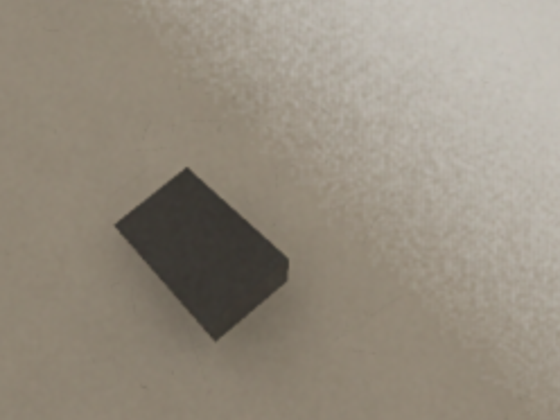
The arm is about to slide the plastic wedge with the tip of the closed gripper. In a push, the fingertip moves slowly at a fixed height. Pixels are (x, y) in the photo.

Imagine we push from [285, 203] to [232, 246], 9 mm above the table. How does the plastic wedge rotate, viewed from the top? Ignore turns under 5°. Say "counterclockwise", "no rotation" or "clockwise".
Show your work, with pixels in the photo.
In the photo, it goes mostly left.
The center of mass is at [212, 261].
The push's line passes through the center of mass.
Pushing left, through the center of mass, slides it with almost no turn.
Answer: no rotation
